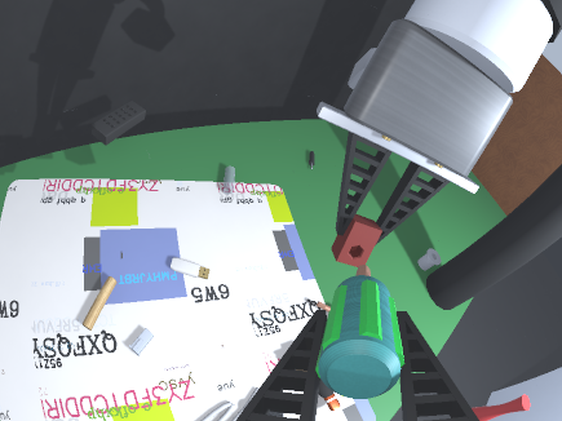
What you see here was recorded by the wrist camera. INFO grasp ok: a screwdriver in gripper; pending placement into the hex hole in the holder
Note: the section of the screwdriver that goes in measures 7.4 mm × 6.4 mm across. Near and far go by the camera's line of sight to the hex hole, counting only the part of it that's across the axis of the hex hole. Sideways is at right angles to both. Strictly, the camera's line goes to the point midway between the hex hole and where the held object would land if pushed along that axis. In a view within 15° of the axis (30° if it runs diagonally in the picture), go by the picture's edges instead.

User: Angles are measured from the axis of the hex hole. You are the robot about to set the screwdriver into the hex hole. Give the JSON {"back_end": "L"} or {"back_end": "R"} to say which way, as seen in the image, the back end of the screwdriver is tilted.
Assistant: {"back_end": "L"}
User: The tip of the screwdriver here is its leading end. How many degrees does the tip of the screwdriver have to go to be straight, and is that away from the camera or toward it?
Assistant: 17°, toward the camera
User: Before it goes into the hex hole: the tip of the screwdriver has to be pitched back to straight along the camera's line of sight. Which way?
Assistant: Toward the lens
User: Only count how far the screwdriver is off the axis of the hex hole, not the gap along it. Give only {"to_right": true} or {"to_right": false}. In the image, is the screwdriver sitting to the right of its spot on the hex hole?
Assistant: {"to_right": false}
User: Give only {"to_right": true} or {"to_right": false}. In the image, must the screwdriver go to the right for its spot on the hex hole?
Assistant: {"to_right": true}
